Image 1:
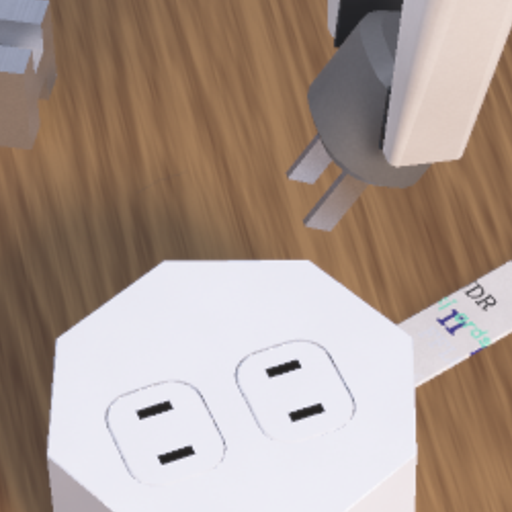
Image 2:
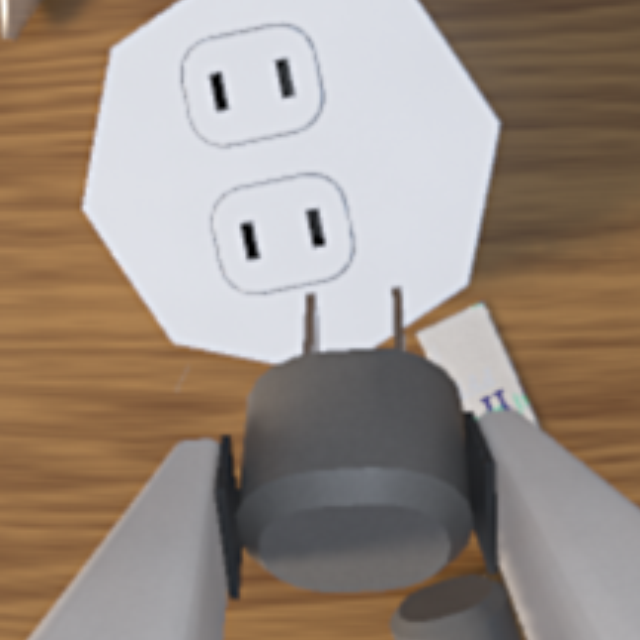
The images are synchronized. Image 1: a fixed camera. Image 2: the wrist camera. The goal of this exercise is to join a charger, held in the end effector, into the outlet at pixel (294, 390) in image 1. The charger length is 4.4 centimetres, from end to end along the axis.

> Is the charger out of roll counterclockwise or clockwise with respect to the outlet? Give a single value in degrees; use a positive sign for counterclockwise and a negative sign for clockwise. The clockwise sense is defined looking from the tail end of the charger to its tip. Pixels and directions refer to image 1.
-6

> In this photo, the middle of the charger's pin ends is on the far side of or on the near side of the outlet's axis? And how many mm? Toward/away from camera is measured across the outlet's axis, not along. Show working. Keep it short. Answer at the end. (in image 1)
Tip at (306, 203), outlet at (294, 390)
Gap along the axis ≈ 42.1 mm
Pushed straight in, it lands at (308, 339)
Its miss has a component of 50.8 px to the far side
Scale that way ≈ 3.69 px/mm
Offset = 50.8 / 3.69 = 13.8 mm
Final answer: far side, 13.8 mm

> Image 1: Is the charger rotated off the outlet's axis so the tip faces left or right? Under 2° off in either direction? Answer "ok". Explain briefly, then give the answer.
Tip at (306, 203)
20 mm back along its center line: (360, 137)
If it were straight, that would be at (306, 133)
The difference has a component of 54.1 px right
At about 5.12 px/mm, that's 54.1 / 5.12 = 10.6 mm
Its tail end leans asin(10.6 / 20) = 32° that way, so its tip points left
Final answer: left

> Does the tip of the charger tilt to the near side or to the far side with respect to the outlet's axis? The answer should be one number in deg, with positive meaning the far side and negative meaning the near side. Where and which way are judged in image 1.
-6
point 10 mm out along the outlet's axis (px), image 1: (294, 359)
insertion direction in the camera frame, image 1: [0.00, 0.67, 0.74]
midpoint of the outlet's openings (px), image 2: (282, 234)
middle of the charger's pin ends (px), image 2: (355, 303)
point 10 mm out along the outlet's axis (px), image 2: (279, 241)
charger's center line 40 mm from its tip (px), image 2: (354, 524)
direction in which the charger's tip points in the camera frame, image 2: [0.04, -0.55, 0.84]
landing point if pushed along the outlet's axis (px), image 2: (351, 262)

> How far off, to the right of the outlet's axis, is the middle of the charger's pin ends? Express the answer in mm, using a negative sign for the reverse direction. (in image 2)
13.0

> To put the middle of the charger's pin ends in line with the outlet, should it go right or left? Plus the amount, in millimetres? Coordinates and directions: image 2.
left, 13.0 mm
